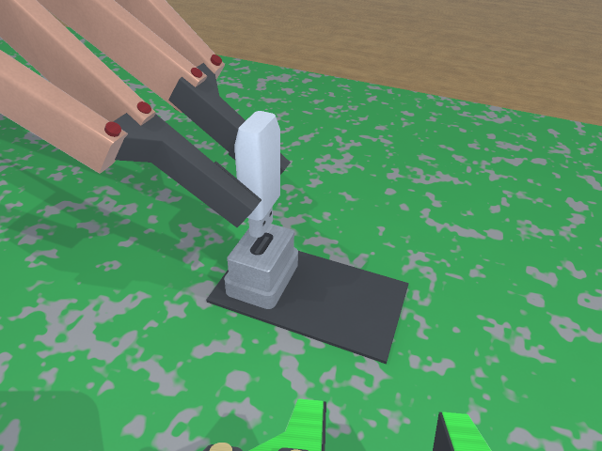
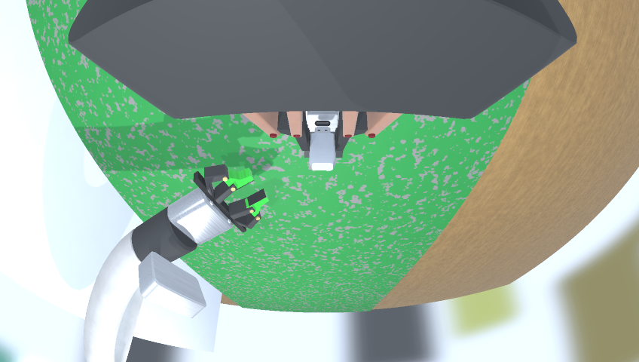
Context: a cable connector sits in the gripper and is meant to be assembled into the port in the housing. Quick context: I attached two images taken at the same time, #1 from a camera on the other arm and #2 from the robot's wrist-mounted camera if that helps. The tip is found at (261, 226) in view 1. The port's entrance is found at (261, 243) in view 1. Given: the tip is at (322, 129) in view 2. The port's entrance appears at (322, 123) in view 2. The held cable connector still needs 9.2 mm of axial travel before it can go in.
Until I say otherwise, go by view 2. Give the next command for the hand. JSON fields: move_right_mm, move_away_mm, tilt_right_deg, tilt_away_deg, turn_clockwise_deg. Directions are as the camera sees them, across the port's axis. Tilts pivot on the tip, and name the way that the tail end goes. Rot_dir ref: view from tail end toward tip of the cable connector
{"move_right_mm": 0.0, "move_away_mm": 0.0, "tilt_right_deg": 0, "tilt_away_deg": 0, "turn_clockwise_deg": 0}
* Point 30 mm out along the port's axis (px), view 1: (259, 184)
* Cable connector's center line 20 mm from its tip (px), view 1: (259, 186)
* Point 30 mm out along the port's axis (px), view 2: (322, 144)
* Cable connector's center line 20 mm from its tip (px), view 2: (322, 143)
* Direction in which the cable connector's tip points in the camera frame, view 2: [0.00, -0.74, 0.68]
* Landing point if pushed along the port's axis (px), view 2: (322, 123)
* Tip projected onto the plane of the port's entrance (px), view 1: (261, 243)
